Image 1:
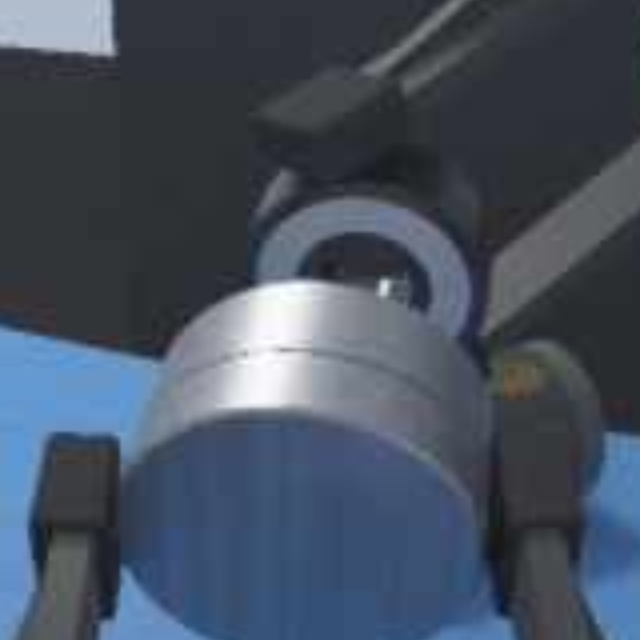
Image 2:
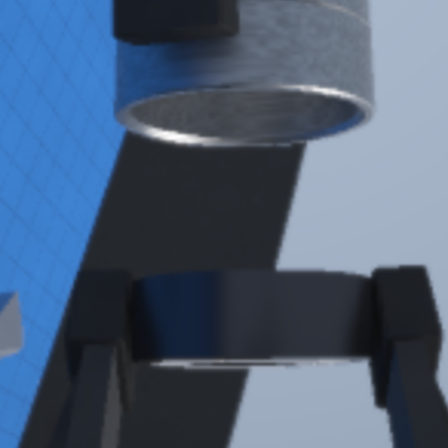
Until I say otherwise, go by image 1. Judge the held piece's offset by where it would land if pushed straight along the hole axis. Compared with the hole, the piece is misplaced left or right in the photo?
Right

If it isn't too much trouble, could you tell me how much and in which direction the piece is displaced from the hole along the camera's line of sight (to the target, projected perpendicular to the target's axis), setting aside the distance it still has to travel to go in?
1.9 mm toward the camera

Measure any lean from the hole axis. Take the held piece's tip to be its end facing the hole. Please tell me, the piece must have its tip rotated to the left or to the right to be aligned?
To the right.
